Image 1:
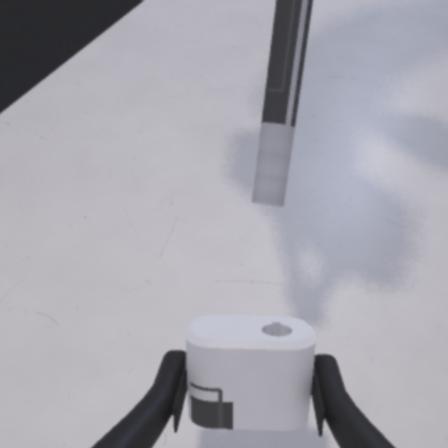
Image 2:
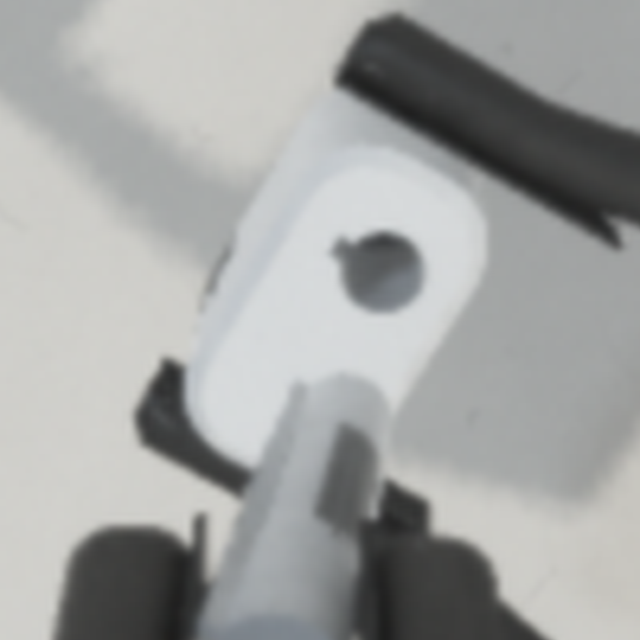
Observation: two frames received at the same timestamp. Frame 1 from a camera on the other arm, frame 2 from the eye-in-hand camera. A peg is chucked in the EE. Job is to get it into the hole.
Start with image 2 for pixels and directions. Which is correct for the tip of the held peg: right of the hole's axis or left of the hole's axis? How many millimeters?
Left, 3 mm
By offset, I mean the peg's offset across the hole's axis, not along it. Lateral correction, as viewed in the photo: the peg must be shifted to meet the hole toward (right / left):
Right
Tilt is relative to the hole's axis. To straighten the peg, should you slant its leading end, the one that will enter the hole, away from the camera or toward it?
toward
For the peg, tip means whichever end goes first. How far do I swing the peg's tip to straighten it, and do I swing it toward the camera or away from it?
8°, toward the camera
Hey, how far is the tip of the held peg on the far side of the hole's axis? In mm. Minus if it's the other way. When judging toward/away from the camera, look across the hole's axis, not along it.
2
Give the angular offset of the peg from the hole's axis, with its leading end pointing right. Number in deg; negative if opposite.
3
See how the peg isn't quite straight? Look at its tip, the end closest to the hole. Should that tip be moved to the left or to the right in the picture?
Left
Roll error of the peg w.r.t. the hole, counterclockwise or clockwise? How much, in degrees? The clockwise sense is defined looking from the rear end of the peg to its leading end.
Counterclockwise, 1°
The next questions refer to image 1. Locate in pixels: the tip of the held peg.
x=267, y=204
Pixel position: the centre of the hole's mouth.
x=276, y=330
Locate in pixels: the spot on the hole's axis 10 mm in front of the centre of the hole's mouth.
x=279, y=291
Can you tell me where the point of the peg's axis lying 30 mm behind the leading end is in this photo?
x=287, y=51
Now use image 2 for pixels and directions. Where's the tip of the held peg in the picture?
x=344, y=419
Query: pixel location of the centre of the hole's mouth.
x=382, y=272
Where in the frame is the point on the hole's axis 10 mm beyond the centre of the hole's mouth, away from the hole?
x=383, y=309
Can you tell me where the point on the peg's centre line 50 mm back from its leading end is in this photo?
x=290, y=617
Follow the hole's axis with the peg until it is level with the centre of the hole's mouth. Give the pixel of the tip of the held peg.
x=347, y=296
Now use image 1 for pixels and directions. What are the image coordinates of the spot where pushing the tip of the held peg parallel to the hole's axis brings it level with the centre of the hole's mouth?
x=262, y=327
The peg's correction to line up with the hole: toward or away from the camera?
Toward
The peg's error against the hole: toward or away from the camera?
Away
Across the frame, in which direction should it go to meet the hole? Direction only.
right
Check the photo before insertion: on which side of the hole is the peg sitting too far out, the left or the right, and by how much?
The left, 4 mm
